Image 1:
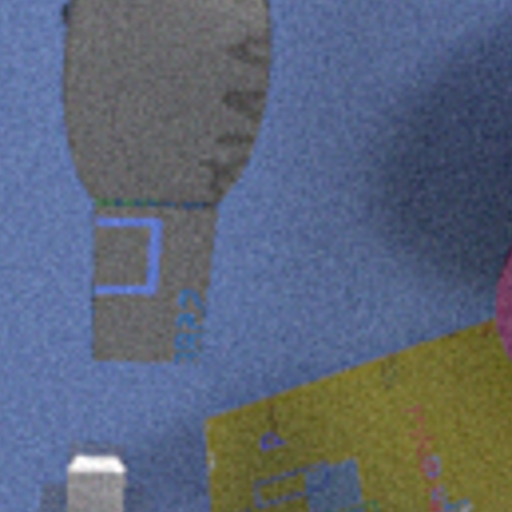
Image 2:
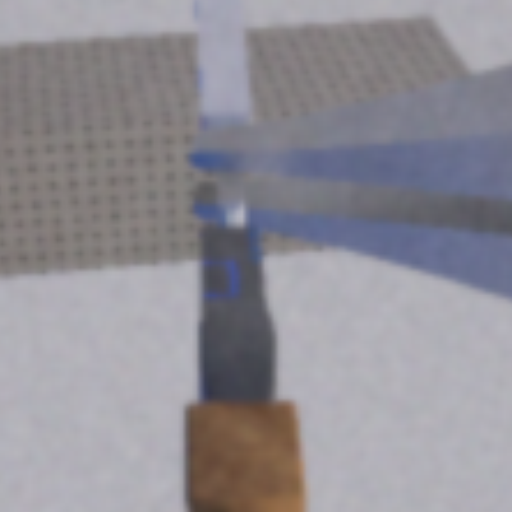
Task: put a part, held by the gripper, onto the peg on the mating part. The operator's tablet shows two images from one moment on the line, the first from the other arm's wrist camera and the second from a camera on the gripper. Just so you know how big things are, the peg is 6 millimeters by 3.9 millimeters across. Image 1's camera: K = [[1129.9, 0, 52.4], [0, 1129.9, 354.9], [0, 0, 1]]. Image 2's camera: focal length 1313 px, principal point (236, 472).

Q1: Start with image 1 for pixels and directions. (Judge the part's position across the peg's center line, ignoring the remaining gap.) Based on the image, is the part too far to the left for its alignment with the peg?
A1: No
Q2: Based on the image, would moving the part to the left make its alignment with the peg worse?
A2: No
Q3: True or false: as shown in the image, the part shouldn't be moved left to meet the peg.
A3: False
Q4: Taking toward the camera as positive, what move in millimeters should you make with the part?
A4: 0.9 mm
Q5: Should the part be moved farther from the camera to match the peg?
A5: No
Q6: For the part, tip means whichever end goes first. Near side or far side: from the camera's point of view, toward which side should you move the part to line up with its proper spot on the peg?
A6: Near side
